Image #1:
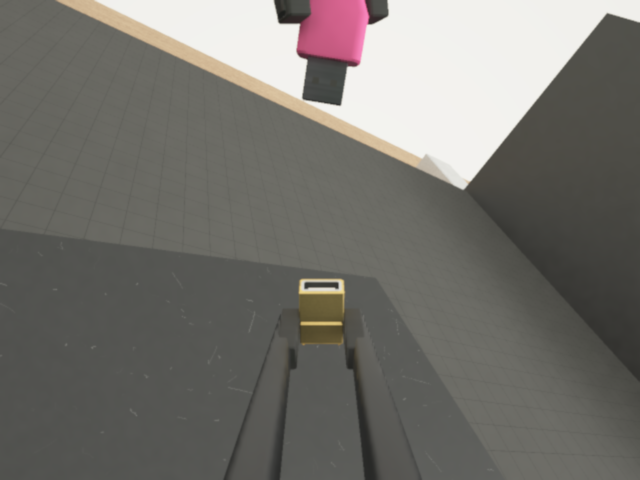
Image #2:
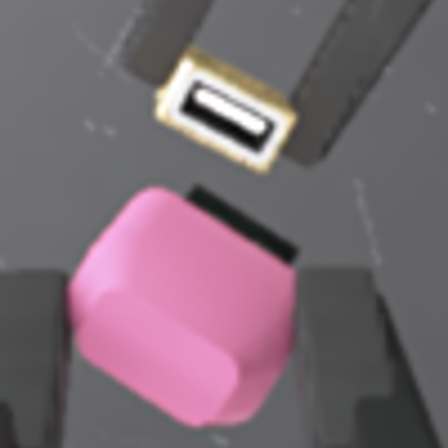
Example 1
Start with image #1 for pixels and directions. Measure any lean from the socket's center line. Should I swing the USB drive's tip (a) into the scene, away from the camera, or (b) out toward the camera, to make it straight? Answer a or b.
a
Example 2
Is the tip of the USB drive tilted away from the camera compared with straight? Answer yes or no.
no
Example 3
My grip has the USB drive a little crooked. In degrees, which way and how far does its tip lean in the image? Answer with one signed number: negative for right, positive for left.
9°
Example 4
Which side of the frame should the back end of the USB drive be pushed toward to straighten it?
Left
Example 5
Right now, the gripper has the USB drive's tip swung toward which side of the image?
Left
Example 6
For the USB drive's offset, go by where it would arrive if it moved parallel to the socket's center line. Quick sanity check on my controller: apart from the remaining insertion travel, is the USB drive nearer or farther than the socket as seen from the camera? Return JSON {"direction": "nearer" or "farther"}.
{"direction": "farther"}
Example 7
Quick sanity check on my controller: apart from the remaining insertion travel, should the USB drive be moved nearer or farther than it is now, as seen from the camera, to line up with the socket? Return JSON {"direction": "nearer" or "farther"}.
{"direction": "nearer"}
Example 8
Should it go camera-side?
Yes.
